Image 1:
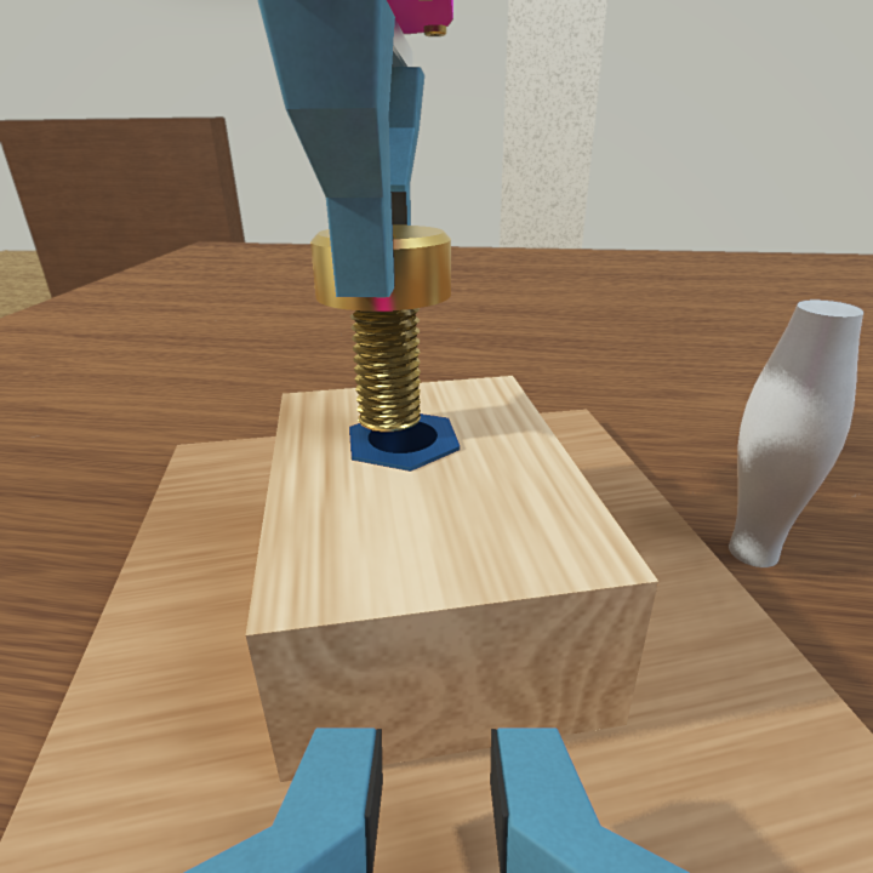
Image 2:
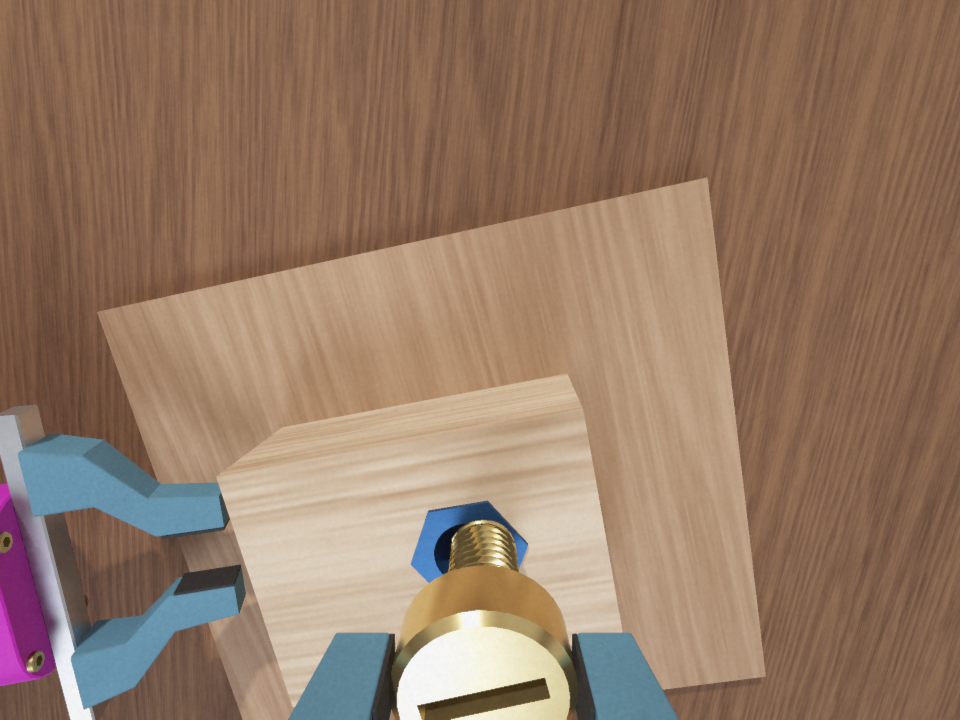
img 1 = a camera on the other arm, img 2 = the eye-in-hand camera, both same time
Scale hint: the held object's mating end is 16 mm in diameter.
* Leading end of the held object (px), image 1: (389, 419)
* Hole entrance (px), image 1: (402, 435)
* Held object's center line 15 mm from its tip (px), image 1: (387, 361)
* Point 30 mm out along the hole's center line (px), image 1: (397, 316)
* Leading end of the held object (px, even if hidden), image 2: (483, 548)
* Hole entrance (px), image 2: (468, 555)
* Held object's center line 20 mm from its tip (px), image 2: (483, 601)
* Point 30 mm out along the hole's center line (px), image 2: (455, 642)
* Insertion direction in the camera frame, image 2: [0.06, -0.22, 0.97]
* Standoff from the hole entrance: 2.5 mm
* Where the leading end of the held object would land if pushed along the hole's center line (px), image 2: (484, 542)
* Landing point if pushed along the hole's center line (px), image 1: (390, 428)
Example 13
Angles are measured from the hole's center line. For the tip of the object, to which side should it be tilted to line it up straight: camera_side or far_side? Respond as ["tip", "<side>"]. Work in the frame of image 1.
["tip", "far_side"]
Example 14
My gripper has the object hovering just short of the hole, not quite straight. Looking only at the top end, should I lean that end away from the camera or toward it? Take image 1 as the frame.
Toward the camera.
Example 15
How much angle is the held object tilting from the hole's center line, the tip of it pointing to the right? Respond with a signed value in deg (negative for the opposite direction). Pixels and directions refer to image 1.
-1
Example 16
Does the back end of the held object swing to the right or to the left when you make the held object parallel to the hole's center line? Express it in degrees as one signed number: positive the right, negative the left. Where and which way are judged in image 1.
-1
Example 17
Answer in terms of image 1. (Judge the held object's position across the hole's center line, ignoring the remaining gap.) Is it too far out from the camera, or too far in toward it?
Too far out from the camera, 4.3 mm.
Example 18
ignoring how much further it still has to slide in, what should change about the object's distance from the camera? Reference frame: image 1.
make it closer
